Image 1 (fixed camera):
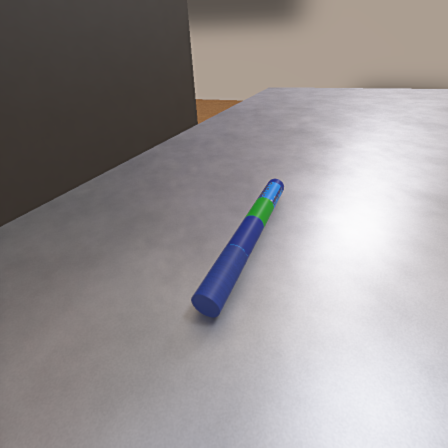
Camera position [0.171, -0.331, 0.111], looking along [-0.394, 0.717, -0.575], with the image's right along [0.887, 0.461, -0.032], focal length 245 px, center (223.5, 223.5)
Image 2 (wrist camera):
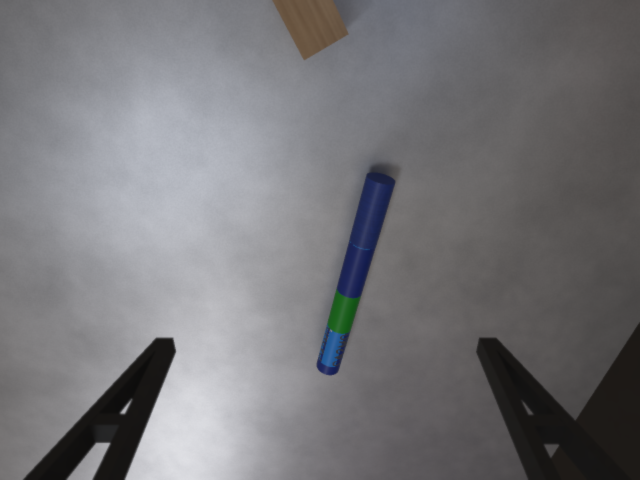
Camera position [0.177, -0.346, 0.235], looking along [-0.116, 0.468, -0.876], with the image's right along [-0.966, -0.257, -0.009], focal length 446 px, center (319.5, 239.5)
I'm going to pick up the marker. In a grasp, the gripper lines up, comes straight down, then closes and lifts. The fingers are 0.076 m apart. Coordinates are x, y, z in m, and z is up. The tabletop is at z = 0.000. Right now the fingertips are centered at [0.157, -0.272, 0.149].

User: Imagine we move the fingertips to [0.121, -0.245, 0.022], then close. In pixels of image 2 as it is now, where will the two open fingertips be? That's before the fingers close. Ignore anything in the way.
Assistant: [305, 231] and [446, 230]

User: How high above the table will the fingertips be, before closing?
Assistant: 0.022 m

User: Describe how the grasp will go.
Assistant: The fingers miss it, and close on air.
